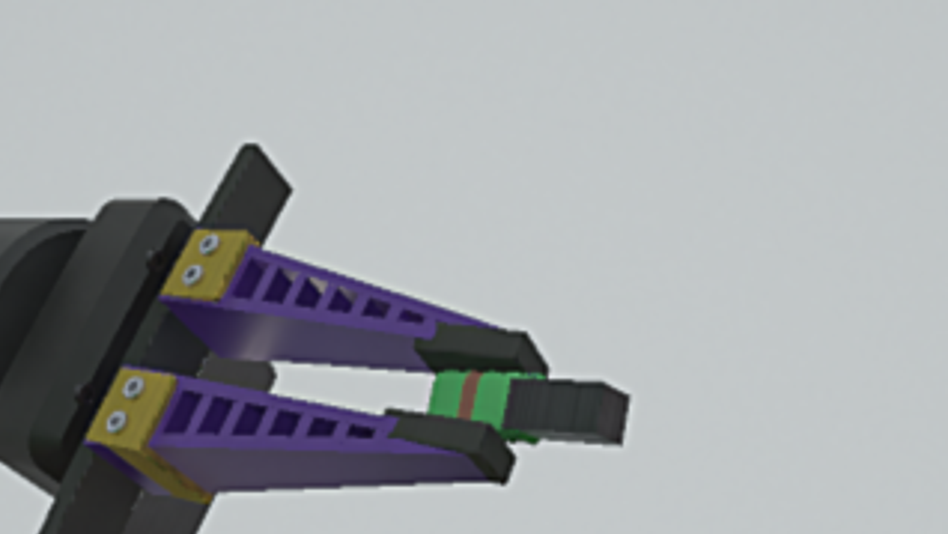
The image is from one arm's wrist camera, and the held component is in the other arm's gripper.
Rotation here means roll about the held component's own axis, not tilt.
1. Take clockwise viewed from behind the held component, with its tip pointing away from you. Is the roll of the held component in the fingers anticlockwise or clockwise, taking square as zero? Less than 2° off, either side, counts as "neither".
Clockwise
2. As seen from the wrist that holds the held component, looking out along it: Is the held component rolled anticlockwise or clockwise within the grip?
Clockwise
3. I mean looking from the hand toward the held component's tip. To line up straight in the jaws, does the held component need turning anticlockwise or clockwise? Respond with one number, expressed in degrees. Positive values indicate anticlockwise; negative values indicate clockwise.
+16
